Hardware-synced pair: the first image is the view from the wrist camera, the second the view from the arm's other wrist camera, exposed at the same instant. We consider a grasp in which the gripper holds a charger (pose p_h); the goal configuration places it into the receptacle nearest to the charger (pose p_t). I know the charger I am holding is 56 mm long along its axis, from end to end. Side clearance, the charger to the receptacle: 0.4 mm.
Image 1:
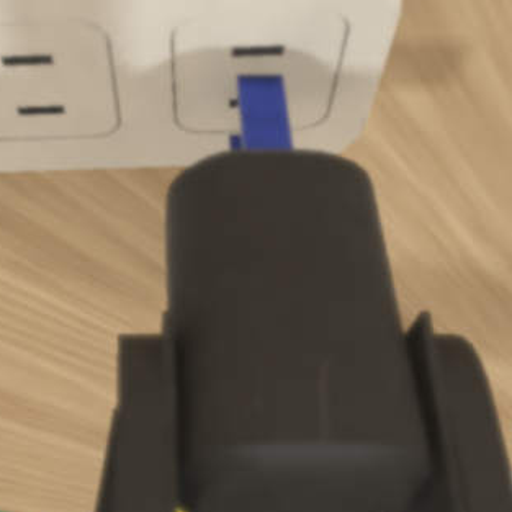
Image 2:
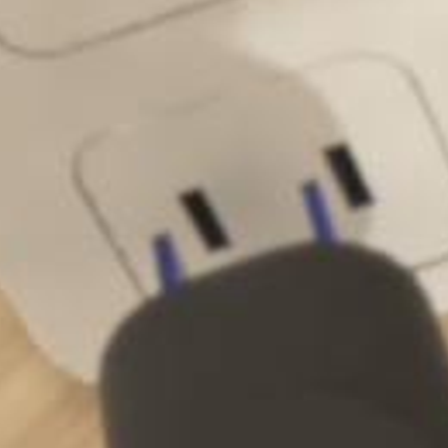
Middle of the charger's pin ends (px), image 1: [254, 107]
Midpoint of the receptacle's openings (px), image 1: [255, 77]
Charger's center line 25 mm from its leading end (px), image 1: [270, 254]
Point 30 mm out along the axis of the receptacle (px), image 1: [272, 272]
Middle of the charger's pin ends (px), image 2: [245, 232]
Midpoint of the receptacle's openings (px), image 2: [276, 198]
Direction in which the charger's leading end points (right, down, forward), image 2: [-0.10, -0.47, 0.88]
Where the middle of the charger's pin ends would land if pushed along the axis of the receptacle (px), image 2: [244, 206]
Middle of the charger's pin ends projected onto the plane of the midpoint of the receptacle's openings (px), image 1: [252, 88]

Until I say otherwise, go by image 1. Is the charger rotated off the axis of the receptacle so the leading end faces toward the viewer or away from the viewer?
Away

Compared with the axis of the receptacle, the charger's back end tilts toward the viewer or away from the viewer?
Toward

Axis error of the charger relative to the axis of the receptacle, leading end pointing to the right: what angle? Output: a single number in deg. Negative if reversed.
-1

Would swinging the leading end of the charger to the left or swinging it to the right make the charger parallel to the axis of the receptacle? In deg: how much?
1° right

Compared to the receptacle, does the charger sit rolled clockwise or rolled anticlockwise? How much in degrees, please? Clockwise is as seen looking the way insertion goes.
4° clockwise

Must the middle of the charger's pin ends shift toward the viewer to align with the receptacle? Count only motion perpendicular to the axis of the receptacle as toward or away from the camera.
Yes

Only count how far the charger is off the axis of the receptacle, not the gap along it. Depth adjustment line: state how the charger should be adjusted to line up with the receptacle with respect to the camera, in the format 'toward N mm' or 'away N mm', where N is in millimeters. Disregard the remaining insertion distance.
toward 2.7 mm

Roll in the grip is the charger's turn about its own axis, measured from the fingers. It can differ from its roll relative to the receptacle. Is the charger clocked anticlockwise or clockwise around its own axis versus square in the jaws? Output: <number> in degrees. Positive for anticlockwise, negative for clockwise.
0

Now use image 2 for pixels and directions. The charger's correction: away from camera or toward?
Toward the camera.

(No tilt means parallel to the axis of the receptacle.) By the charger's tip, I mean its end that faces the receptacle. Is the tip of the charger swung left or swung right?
It's swung left.
